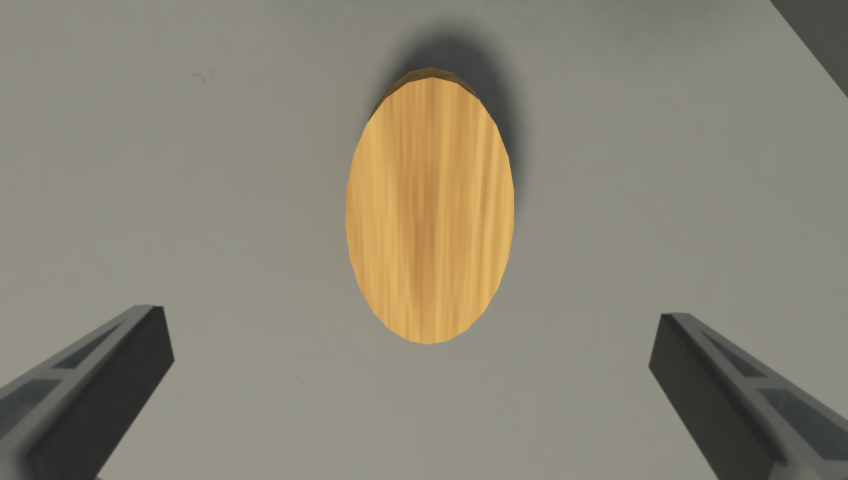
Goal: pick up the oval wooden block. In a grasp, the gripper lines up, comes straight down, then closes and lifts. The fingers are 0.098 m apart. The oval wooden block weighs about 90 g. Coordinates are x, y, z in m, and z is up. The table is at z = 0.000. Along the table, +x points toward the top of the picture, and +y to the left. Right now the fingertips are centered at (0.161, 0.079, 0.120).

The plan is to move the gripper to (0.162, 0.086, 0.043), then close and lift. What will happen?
The fingers miss it, and close on air.

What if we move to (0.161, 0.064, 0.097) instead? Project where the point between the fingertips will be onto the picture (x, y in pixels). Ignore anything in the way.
(475, 282)
